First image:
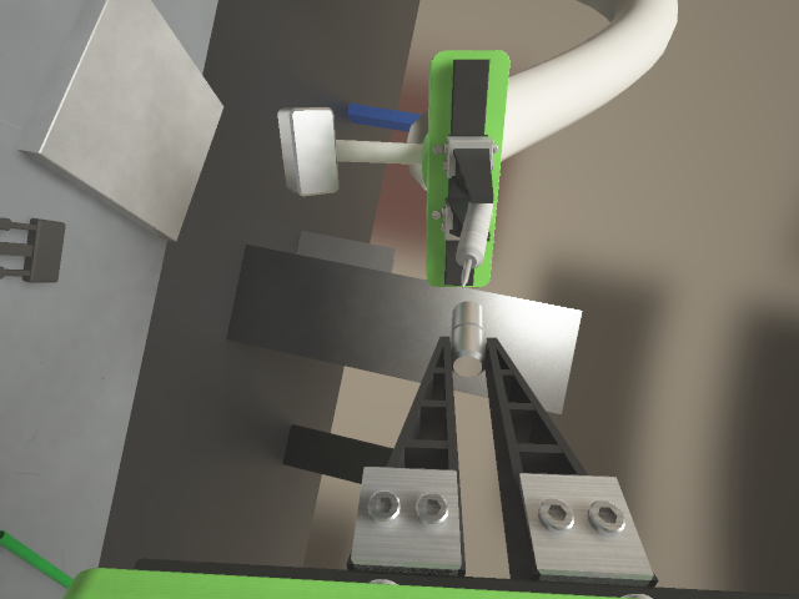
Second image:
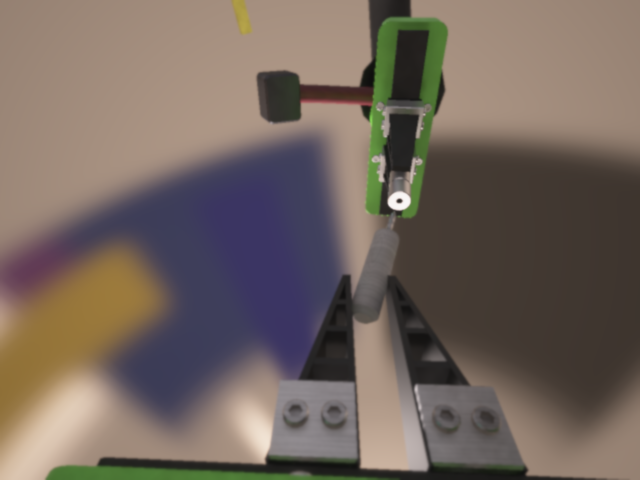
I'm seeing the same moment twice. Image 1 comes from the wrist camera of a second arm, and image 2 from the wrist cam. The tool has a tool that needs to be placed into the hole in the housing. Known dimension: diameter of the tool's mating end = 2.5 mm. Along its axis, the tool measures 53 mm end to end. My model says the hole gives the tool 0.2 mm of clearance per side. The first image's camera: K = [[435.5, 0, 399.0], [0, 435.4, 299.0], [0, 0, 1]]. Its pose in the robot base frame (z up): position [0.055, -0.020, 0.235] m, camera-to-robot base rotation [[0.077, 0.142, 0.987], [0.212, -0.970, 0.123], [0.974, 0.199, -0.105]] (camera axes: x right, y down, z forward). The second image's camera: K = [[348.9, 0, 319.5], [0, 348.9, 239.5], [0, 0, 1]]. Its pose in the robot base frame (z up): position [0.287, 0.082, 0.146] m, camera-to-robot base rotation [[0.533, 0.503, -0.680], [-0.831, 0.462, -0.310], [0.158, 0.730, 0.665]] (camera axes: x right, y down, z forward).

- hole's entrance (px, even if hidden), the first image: [468, 313]
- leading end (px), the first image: [462, 287]
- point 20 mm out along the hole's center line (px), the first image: [469, 279]
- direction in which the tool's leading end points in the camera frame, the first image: [-0.25, 0.68, -0.69]
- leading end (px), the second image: [394, 211]
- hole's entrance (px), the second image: [399, 201]
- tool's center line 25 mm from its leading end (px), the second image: [381, 254]
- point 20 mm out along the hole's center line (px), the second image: [398, 228]
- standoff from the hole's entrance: 11 mm
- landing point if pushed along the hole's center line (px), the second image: [395, 196]
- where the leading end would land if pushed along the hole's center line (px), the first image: [461, 307]

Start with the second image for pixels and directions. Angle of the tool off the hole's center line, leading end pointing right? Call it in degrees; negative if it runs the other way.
9

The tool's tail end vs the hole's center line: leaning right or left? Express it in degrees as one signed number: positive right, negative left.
-9

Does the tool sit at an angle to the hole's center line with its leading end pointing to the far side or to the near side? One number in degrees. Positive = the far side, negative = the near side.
-6

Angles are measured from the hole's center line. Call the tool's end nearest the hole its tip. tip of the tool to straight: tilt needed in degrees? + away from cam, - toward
+6°

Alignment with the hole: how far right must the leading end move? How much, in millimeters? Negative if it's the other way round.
2

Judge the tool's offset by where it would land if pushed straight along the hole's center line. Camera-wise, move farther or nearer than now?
Farther
